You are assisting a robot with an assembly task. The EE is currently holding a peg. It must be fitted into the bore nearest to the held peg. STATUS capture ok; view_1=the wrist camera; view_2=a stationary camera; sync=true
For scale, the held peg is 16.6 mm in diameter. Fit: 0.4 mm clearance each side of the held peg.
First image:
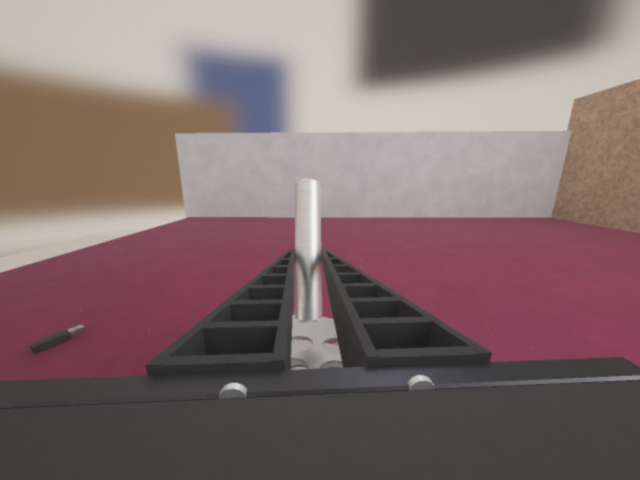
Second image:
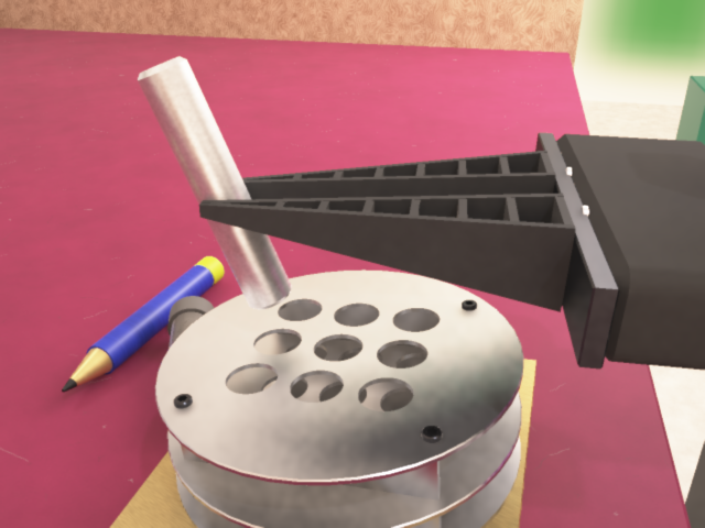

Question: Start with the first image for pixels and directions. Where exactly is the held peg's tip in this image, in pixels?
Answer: [308, 320]
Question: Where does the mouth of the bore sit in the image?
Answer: [298, 343]
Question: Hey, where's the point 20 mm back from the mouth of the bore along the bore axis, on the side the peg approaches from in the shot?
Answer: [298, 312]
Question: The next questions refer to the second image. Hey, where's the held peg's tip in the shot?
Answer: [272, 299]
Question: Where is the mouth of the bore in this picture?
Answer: [277, 341]
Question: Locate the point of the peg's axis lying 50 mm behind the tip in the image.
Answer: [211, 172]
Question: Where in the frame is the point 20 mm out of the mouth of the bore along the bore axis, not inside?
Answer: [270, 292]
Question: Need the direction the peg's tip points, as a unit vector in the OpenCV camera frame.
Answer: [0.36, 0.86, 0.36]
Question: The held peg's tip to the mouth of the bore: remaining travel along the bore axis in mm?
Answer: 13.9 mm
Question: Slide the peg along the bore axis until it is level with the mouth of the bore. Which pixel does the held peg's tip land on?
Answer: [277, 332]
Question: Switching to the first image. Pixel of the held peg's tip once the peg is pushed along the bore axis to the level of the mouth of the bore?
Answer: [308, 341]
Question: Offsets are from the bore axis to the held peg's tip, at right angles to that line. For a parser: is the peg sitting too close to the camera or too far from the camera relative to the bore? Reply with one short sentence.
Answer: It is too far from the camera.
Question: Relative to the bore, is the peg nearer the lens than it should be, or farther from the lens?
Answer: Farther
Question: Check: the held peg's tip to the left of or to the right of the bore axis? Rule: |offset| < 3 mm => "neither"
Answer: right
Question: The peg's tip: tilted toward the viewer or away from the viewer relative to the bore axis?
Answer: toward
